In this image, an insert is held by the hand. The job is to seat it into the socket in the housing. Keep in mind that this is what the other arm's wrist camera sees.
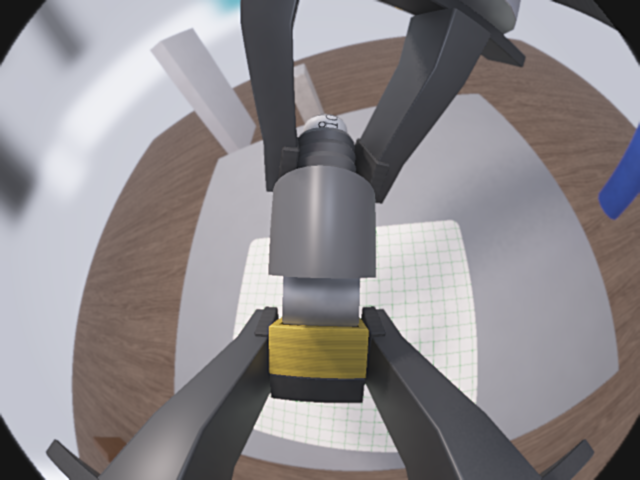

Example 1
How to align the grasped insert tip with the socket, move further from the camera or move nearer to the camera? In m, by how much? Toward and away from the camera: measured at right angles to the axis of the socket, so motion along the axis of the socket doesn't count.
0.000 m
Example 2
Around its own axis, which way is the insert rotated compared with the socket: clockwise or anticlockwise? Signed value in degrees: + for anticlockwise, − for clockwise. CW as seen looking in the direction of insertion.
0
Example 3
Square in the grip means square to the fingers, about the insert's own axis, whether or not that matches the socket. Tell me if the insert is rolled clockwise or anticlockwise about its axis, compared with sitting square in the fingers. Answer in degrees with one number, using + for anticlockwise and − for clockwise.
-17
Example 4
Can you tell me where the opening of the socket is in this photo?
(320, 319)
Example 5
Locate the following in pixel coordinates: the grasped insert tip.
(321, 318)
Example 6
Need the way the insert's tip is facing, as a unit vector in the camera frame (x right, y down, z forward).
[-0.03, 0.99, -0.15]
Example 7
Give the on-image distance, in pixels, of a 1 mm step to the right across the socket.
3.0
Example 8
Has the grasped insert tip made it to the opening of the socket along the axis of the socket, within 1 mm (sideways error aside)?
Yes
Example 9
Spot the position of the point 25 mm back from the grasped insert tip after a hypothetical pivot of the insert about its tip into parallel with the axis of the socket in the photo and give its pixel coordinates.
(323, 244)
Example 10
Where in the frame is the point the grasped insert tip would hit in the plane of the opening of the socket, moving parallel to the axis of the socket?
(321, 319)
